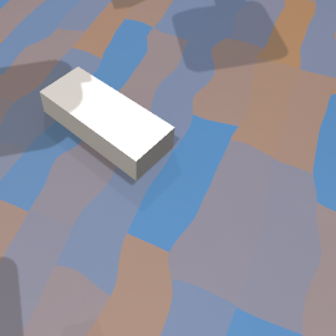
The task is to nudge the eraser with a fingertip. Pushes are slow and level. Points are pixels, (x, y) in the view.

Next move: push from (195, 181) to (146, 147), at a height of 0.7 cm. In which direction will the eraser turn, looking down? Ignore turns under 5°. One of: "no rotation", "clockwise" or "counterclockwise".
no rotation

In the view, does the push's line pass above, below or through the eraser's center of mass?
Through it

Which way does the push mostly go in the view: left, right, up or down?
left
